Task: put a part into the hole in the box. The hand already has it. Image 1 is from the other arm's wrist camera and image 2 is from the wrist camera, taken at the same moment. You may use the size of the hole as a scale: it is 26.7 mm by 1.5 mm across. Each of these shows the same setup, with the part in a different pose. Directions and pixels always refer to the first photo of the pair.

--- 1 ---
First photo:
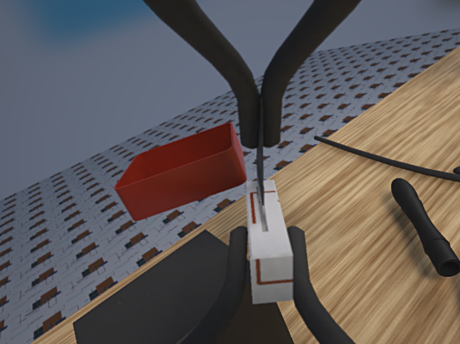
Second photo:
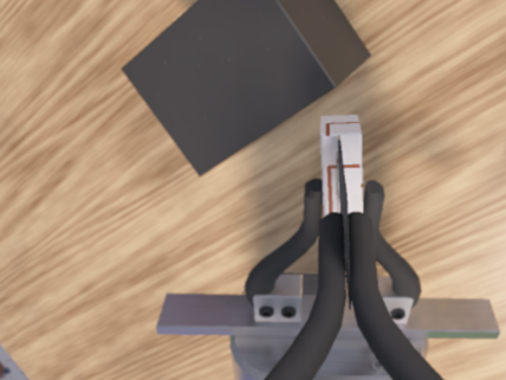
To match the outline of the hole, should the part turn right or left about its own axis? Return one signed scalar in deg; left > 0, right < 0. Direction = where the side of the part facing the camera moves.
0
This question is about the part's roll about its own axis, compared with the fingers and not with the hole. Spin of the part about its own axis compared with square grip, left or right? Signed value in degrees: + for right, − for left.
0
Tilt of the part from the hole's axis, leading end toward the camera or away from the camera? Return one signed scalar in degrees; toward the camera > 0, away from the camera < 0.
1
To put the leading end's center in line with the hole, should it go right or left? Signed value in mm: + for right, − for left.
0.2
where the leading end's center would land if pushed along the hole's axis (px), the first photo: (260,197)
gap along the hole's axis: 0.6 mm

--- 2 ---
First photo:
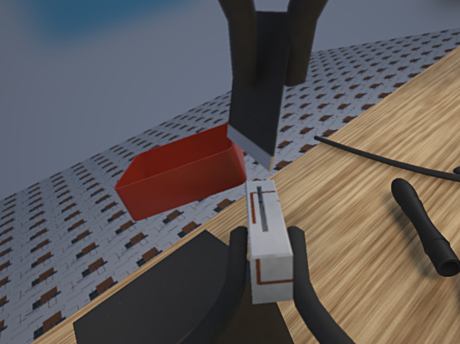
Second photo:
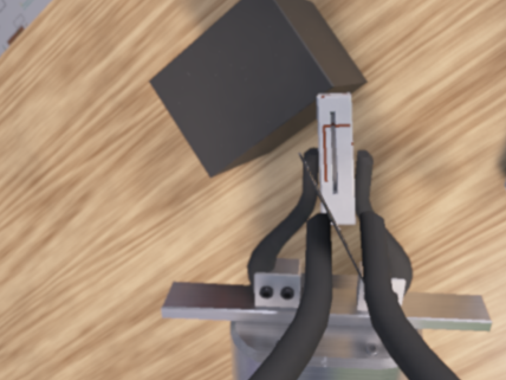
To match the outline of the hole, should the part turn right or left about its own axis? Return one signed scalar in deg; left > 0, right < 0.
24
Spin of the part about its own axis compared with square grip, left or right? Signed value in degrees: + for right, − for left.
24
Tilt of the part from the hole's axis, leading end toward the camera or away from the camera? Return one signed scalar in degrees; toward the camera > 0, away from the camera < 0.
1
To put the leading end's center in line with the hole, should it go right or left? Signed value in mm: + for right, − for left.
3.5
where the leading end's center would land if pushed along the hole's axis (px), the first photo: (250,219)
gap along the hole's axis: 21.8 mm

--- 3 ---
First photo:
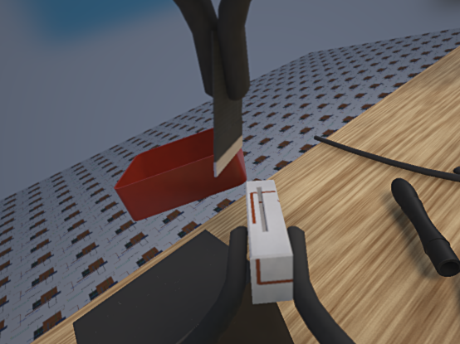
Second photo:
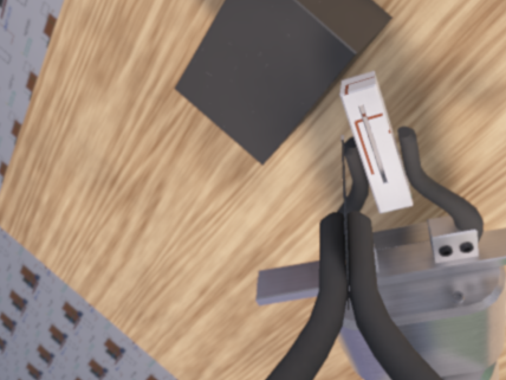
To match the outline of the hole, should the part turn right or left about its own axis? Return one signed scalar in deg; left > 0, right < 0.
-16
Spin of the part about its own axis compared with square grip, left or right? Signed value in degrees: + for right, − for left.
0
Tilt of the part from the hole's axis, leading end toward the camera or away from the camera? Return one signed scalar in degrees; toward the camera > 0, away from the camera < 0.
2
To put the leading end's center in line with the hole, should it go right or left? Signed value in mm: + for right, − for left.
8.8
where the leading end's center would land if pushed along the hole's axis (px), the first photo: (233,208)
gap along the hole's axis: 17.0 mm

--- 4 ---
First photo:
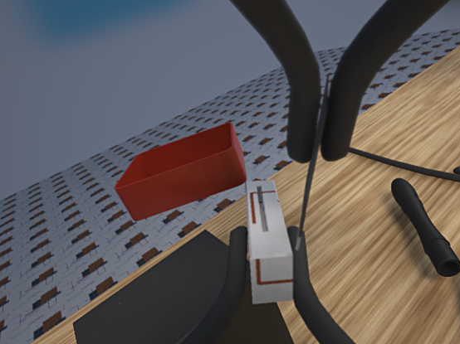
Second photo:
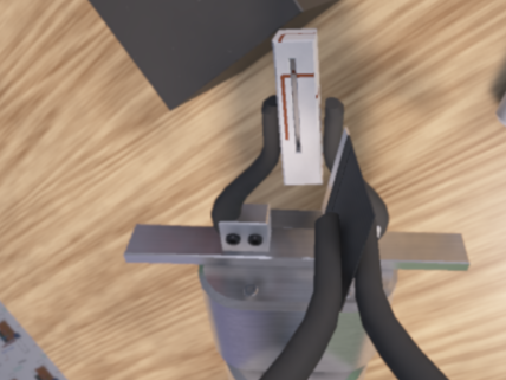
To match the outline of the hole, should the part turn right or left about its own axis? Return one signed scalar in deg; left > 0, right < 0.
-16
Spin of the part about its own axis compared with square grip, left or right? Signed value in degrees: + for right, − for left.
-16
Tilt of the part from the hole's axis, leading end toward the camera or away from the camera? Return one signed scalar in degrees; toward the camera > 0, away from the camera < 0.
-5
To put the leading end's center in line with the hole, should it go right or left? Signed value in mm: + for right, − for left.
-11.7
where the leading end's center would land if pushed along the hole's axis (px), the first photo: (301,233)
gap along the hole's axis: 5.9 mm

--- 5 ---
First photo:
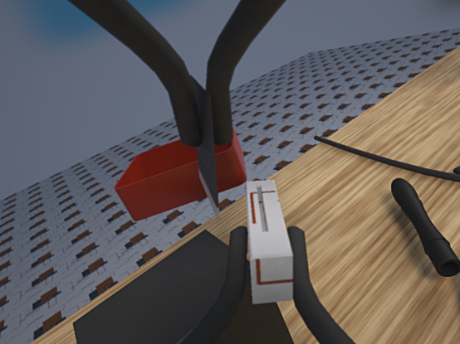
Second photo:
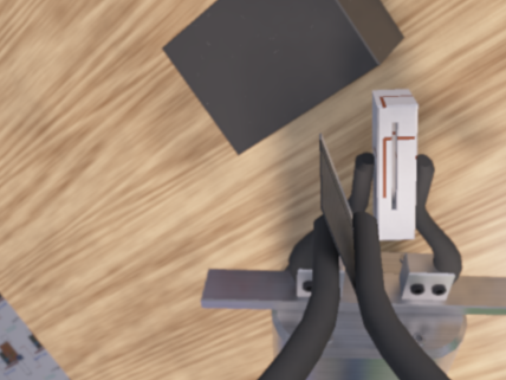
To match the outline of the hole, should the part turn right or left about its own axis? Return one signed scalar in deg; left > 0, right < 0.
17
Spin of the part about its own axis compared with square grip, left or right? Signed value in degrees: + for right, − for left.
17
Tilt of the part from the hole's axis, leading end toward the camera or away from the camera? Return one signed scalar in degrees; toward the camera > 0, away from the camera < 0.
-3
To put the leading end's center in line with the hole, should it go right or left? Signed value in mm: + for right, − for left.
16.4
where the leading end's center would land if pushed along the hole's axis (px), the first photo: (210,208)
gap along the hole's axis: 4.6 mm

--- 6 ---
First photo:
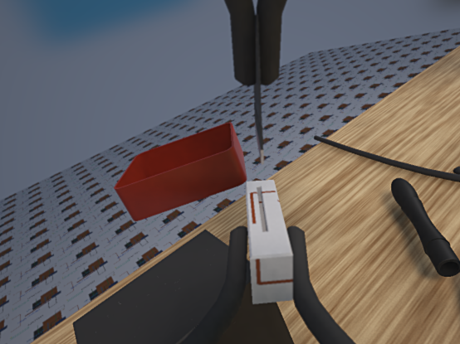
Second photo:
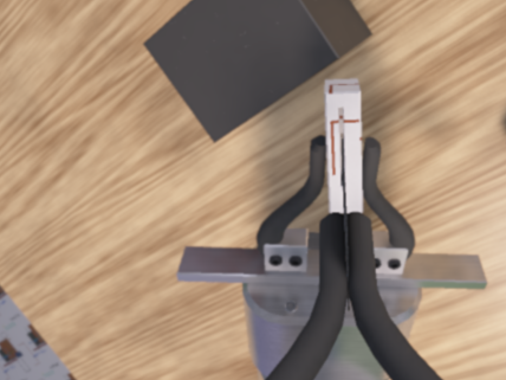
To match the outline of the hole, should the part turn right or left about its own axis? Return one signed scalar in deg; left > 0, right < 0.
0
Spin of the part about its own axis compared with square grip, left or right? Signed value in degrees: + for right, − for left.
0
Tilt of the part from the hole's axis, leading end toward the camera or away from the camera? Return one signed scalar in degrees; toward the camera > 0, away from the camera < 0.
0
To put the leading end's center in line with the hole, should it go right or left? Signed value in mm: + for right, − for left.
0.0
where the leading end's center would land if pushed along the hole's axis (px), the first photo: (261,206)
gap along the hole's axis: 20.6 mm
